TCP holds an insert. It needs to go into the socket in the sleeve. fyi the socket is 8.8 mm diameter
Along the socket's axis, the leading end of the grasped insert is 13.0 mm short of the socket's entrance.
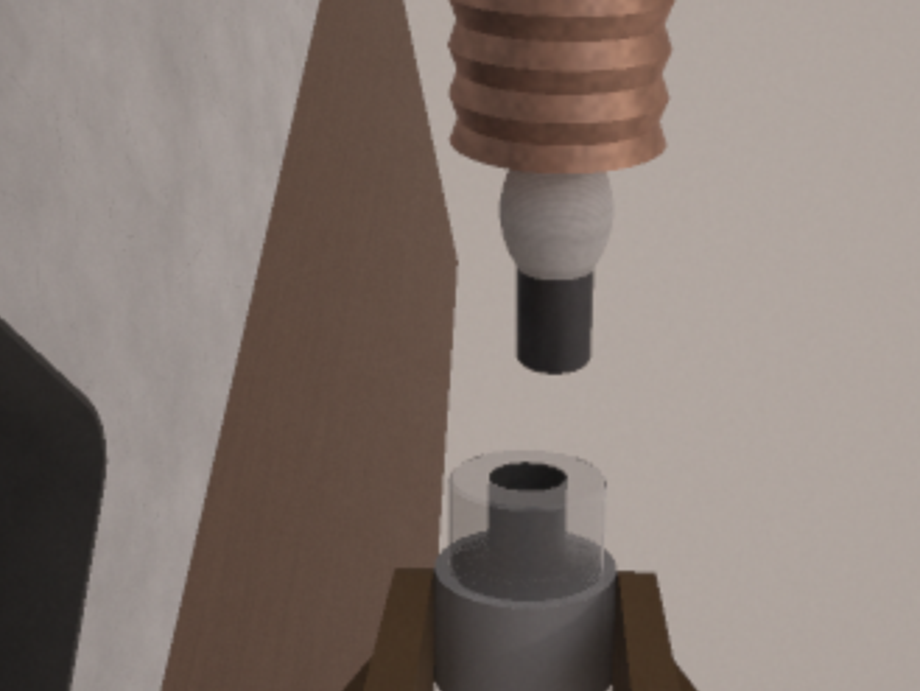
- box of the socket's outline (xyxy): [489, 462, 567, 491]
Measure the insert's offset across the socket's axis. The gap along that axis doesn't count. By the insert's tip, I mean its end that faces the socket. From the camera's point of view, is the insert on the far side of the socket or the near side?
The far side
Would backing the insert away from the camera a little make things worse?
Yes
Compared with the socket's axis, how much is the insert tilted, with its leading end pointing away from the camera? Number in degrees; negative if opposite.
12
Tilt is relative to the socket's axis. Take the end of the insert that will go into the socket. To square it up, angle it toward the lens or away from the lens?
Toward the lens
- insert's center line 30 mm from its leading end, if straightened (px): (561, 85)
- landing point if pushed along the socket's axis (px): (550, 467)
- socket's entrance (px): (528, 476)
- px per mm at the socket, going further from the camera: 3.3
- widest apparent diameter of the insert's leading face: 71 px
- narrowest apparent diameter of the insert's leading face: 33 px
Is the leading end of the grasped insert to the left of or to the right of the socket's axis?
right
